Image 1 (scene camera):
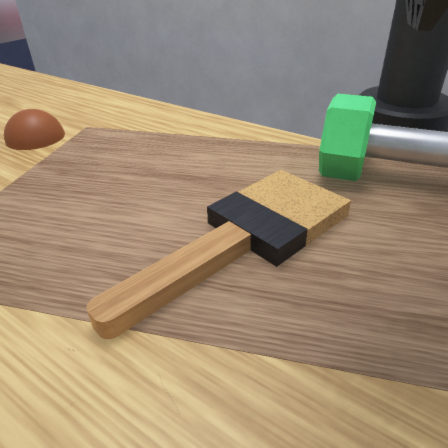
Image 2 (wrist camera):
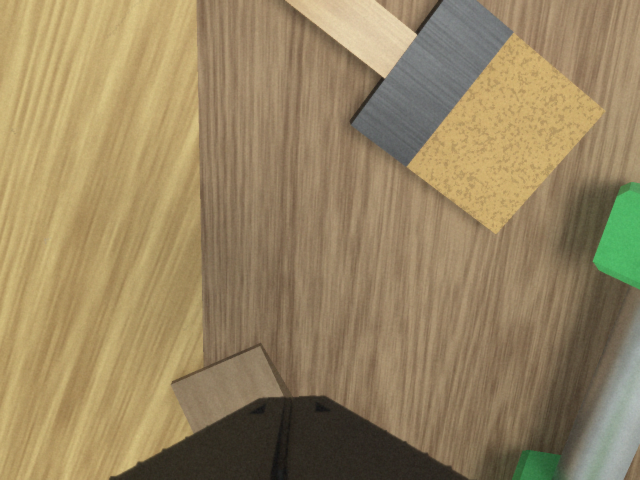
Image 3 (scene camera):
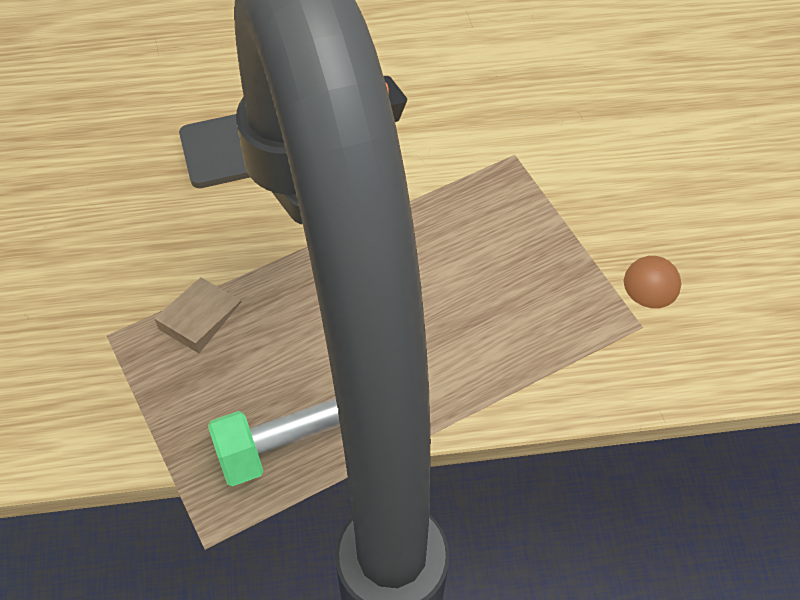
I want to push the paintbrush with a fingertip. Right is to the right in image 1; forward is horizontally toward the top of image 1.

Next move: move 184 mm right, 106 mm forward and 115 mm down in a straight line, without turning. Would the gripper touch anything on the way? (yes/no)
yes
